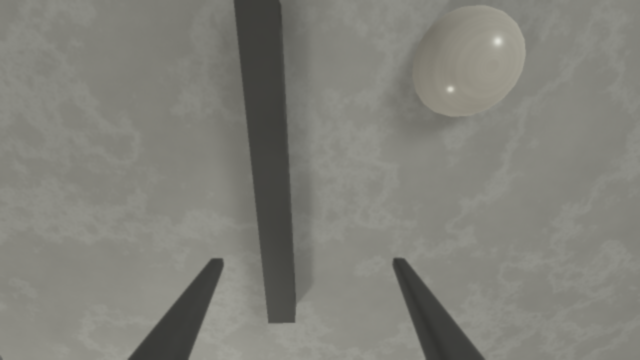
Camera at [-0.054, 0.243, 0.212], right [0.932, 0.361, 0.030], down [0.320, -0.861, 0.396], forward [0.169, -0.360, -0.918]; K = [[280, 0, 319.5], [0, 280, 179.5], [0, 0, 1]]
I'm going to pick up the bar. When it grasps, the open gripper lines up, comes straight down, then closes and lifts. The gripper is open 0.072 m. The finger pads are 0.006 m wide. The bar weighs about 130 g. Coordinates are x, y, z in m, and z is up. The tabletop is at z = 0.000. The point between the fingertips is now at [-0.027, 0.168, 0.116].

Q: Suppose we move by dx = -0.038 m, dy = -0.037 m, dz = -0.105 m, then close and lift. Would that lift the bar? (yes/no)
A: yes
